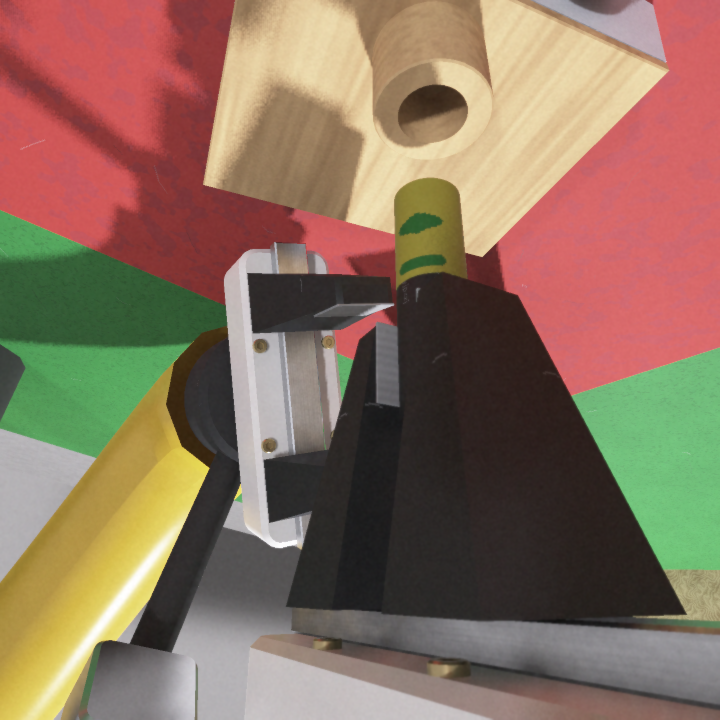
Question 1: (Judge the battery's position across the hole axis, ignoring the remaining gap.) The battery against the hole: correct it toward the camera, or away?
toward the camera
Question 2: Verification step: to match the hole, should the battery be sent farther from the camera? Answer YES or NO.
NO
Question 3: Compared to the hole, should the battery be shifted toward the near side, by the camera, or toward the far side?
Toward the near side, 9.6 mm.
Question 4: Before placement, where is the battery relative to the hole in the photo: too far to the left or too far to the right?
It's too far to the left.
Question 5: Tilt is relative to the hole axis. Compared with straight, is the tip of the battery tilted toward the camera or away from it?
The tip is tilted 1.8° toward the camera.
